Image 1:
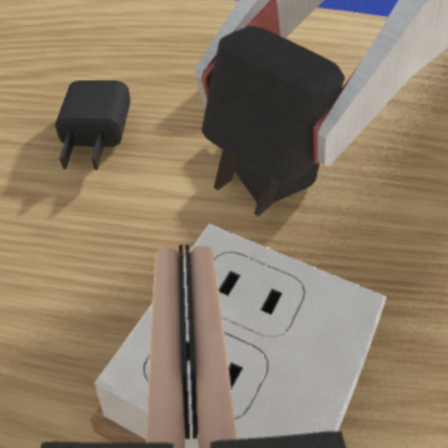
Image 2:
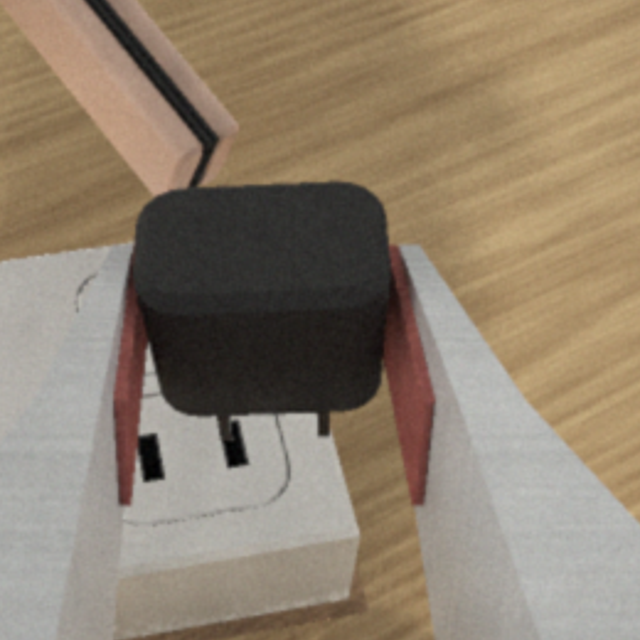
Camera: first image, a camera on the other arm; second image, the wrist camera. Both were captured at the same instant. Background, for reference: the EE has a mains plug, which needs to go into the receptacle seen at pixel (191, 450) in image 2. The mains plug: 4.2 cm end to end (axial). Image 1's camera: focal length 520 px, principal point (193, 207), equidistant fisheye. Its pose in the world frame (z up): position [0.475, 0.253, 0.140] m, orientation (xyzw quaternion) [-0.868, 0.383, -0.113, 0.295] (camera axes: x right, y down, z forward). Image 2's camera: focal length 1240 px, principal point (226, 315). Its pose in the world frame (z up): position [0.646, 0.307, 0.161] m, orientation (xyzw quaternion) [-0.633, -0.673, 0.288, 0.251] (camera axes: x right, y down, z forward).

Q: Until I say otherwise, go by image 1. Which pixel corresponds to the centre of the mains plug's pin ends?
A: (242, 197)

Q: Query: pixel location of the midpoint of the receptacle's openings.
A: (250, 292)

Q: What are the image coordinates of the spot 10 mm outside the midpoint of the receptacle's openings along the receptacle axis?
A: (255, 269)

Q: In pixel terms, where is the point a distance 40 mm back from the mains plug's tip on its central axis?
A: (281, 59)

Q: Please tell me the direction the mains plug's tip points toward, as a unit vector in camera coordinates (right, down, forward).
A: [-0.15, 0.71, 0.69]

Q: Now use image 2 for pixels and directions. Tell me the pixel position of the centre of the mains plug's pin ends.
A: (274, 418)

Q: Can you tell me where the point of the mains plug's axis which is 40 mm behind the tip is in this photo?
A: (260, 247)

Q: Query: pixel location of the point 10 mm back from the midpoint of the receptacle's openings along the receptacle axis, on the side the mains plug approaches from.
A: (190, 415)

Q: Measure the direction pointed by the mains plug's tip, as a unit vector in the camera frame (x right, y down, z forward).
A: [0.07, 0.52, 0.85]

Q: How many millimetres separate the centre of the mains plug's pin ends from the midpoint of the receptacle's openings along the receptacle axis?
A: 22.5 mm

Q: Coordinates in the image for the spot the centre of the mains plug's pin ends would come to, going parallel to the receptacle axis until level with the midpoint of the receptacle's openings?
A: (269, 499)

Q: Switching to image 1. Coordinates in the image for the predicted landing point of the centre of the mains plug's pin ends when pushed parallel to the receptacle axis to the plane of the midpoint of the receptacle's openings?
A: (233, 253)

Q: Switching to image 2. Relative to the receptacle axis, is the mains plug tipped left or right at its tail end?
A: Left

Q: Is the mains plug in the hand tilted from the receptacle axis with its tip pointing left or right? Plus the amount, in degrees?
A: Right, 4 deg

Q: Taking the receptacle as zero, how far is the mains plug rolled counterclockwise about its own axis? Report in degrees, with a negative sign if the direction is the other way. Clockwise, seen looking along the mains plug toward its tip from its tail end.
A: -11

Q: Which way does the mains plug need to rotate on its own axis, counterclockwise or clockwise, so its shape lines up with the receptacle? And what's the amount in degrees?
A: Counterclockwise, 11 deg

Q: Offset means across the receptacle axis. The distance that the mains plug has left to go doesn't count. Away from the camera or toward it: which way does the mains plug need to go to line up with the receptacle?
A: away

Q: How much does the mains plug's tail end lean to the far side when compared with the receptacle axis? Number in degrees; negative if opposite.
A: -5

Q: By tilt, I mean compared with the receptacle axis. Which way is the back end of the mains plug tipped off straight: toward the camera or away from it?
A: The back end is tipped toward the camera.

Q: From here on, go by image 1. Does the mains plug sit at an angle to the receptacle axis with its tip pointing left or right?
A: Left

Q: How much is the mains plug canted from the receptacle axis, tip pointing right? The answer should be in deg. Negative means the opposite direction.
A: -6
